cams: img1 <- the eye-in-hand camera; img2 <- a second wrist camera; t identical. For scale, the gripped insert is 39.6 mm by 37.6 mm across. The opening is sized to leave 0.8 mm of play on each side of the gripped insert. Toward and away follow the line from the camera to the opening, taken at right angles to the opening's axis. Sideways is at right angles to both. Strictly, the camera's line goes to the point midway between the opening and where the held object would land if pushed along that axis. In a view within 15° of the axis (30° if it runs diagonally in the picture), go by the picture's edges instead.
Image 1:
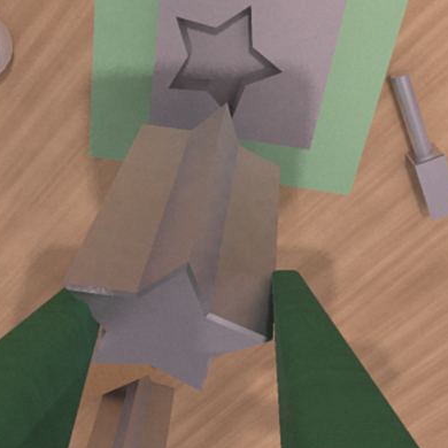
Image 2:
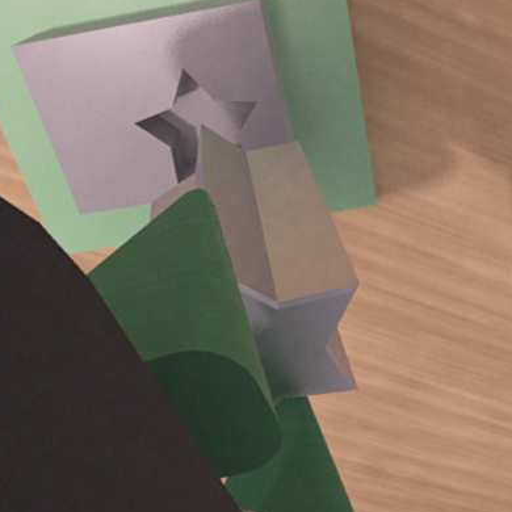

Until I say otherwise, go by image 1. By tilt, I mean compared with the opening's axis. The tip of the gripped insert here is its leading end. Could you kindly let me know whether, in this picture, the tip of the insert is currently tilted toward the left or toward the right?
The tip is tilted toward the right.
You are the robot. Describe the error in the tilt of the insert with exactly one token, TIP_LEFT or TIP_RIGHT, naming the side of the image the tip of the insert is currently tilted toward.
TIP_RIGHT
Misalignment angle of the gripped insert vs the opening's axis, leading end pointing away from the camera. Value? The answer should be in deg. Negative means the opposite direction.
-11
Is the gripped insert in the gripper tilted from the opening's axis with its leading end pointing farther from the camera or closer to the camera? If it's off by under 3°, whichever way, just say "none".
closer
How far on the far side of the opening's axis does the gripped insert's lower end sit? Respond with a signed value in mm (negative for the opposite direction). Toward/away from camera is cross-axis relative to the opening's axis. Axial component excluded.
18
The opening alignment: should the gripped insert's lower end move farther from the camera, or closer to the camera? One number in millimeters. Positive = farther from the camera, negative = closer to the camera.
-18
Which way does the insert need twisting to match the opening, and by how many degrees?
Clockwise, 10°
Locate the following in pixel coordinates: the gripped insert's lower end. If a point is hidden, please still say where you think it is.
[206, 161]
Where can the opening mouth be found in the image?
[221, 62]
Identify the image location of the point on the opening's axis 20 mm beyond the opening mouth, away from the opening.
[219, 77]
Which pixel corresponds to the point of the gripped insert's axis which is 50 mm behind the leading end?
[168, 310]
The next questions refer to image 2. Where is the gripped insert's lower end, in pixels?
[235, 189]
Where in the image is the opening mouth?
[200, 131]
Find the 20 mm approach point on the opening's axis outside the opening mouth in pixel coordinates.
[189, 157]
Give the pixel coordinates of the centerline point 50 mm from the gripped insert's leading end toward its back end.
[257, 335]
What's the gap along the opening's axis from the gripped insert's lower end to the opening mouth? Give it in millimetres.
46 mm
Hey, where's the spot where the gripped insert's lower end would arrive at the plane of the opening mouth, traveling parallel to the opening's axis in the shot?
[251, 121]
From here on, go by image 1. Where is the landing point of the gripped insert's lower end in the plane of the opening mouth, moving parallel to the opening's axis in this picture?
[215, 107]
